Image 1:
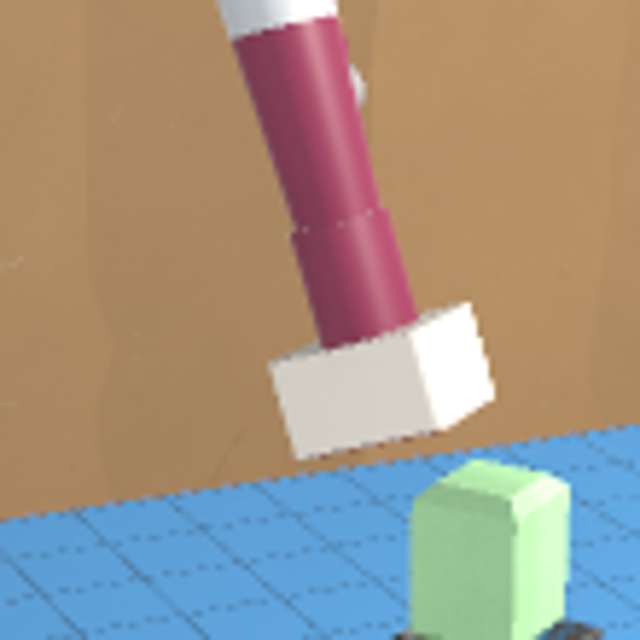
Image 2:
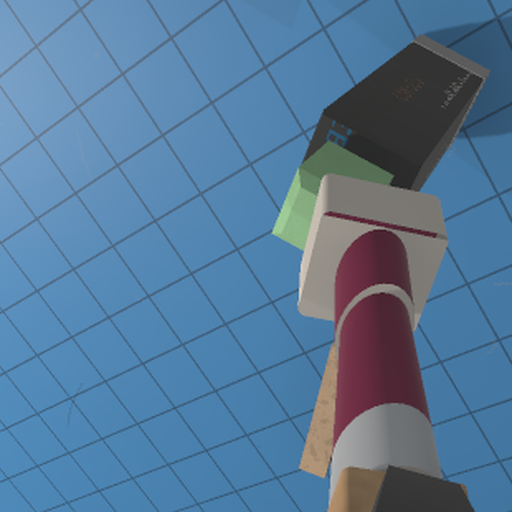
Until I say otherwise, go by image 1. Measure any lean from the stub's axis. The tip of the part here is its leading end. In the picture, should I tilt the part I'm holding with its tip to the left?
Yes
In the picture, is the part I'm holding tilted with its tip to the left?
No
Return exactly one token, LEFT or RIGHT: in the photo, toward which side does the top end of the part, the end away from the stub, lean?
LEFT
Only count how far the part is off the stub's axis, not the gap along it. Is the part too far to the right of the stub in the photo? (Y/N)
N
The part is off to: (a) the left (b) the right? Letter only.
a
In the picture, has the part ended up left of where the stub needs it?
Yes
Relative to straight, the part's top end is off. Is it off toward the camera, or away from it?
away
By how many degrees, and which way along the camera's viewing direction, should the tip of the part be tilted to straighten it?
11° away from the camera
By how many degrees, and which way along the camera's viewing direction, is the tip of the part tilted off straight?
11° toward the camera
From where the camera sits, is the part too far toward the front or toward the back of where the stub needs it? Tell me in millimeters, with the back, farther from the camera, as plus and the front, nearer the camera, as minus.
-0.8 mm
